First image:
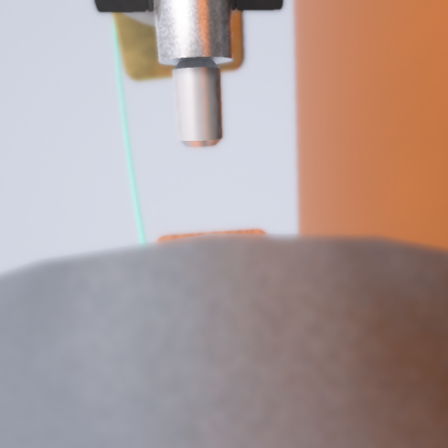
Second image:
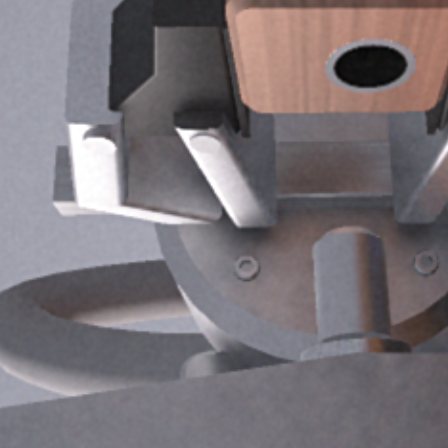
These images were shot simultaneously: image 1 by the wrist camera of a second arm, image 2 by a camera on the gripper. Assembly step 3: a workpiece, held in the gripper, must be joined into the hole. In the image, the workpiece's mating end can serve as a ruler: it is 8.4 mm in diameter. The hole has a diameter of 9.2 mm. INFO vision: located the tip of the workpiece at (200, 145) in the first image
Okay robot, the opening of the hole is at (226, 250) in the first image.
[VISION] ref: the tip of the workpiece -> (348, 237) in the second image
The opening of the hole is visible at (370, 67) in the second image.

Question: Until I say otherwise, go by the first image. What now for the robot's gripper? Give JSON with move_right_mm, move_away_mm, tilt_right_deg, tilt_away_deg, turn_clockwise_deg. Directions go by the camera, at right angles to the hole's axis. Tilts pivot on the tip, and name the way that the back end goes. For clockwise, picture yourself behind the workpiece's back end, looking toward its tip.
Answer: {"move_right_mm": 3.8, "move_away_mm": -0.1, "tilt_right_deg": -1, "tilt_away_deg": -2, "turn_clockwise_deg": 0}
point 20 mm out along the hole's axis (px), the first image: (221, 155)
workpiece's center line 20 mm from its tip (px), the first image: (193, 20)
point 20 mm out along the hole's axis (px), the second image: (379, 220)
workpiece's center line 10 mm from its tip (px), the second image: (354, 319)
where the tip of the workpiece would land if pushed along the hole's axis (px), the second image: (339, 66)
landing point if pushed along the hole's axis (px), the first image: (208, 251)

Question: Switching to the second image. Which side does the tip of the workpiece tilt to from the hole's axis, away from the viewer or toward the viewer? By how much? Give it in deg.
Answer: away, 2.3°

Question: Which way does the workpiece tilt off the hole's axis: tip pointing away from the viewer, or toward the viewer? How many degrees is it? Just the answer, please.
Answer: away, 2.3°
